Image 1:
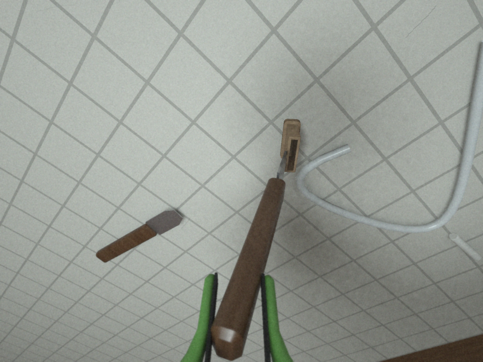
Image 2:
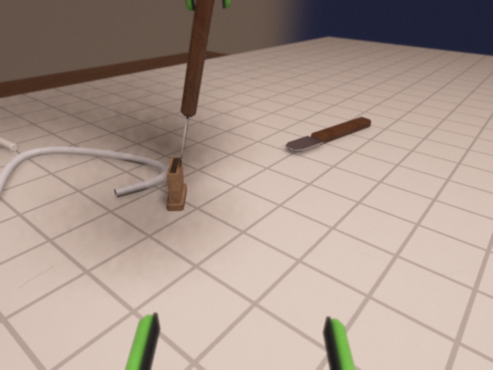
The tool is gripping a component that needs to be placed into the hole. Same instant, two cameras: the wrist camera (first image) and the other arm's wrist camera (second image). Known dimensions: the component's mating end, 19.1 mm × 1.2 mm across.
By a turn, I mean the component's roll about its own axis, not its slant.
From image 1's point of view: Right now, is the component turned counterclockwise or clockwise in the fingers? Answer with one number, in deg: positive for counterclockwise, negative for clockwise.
0
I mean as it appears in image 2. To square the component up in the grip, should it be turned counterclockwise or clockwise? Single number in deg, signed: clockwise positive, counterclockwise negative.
0
